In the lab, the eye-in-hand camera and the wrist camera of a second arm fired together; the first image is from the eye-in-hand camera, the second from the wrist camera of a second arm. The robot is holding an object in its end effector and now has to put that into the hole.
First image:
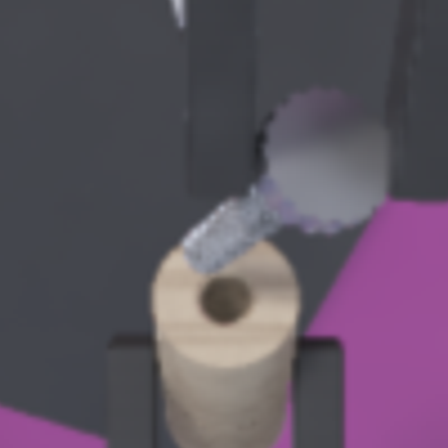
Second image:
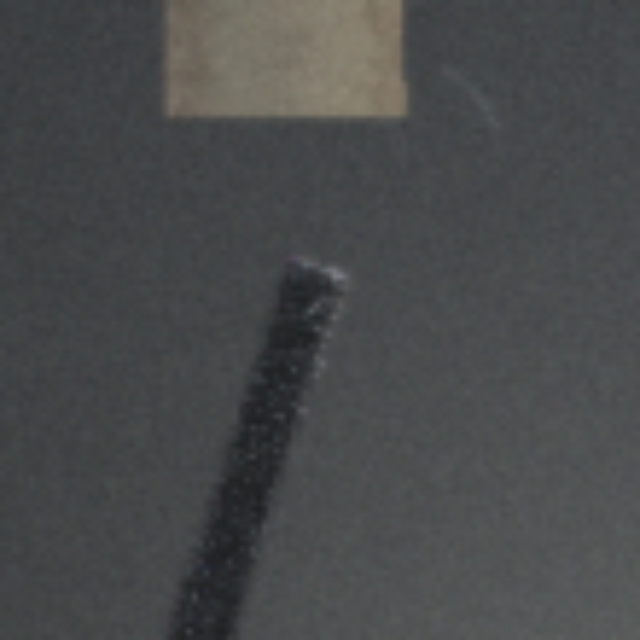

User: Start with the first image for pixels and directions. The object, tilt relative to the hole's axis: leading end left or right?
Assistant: Left
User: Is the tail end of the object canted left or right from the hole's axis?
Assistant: Right
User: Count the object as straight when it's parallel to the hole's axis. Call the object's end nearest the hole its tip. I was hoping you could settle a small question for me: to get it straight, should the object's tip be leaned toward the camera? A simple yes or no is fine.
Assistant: Yes
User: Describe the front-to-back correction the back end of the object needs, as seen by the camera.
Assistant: Leaning away from the camera
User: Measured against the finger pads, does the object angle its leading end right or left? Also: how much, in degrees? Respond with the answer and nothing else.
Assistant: 19° left
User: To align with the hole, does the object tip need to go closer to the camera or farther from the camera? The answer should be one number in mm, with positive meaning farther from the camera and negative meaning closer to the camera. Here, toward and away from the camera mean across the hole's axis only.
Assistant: -2
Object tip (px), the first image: (205, 251)
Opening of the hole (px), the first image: (225, 297)
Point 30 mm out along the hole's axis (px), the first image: (225, 202)
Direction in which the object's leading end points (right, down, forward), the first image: [-0.32, 0.32, 0.89]
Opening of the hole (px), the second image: (284, 116)
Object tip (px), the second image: (317, 265)
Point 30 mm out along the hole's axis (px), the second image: (288, 512)
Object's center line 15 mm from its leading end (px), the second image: (257, 453)
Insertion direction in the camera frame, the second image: [0.00, -0.99, 0.14]
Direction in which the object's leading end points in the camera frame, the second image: [0.33, -0.91, 0.24]
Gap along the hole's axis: 12 mm
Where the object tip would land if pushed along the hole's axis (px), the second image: (315, 117)
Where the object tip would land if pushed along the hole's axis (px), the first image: (206, 286)
